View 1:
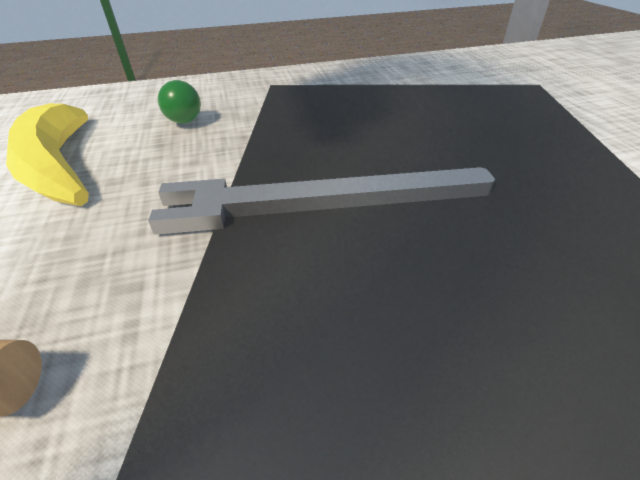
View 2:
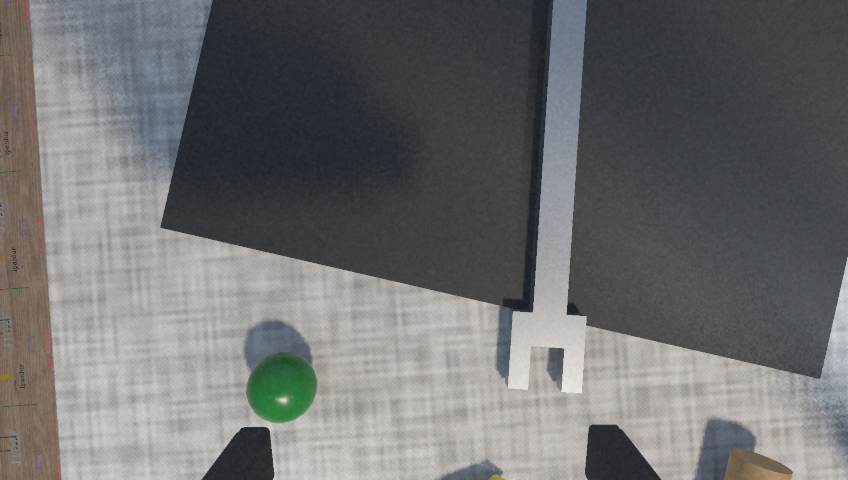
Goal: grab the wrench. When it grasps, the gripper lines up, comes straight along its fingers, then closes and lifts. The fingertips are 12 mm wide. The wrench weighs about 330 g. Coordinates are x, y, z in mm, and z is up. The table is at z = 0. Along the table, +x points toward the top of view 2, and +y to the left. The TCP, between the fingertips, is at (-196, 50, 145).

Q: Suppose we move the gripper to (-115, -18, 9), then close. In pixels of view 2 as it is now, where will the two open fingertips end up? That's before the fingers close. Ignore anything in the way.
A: (485, 185) and (630, 184)

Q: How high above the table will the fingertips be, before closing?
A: 9 mm

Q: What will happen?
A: It's held firmly, and lifts cleanly.
